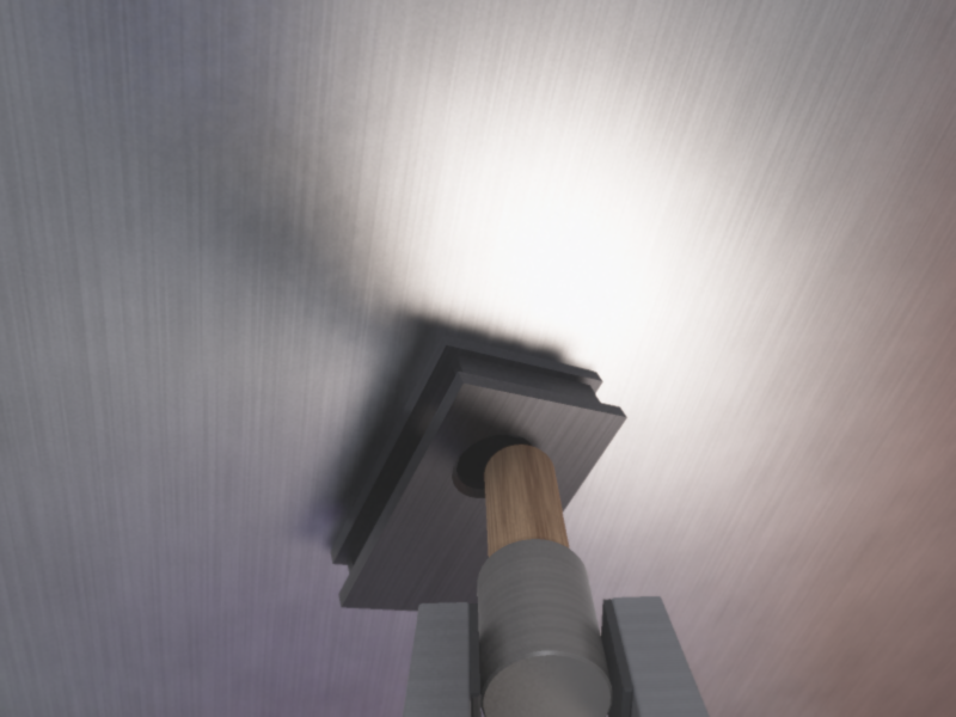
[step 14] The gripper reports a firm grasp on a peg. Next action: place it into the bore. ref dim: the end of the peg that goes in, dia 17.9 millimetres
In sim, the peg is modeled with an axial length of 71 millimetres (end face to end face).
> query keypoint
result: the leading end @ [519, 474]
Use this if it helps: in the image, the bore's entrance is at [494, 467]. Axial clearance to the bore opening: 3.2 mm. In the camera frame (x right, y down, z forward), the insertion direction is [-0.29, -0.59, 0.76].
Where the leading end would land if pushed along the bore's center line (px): [515, 466]

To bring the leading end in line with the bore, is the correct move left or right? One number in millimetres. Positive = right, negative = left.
-5.1

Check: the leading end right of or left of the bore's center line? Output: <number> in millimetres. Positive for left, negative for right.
-5.1
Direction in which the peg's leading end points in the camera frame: [-0.02, -0.43, 0.90]

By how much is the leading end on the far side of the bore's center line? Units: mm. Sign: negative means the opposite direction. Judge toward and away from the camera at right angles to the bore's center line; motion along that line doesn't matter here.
3.1

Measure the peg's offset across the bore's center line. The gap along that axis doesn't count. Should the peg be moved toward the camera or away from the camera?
toward the camera
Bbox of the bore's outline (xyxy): [458, 439, 528, 493]
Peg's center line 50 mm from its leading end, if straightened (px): [599, 643]

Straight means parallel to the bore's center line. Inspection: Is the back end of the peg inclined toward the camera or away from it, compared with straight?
The back end is inclined 17.1° toward the camera.

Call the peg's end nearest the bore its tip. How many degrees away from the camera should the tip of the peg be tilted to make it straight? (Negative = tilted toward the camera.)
-17.1°
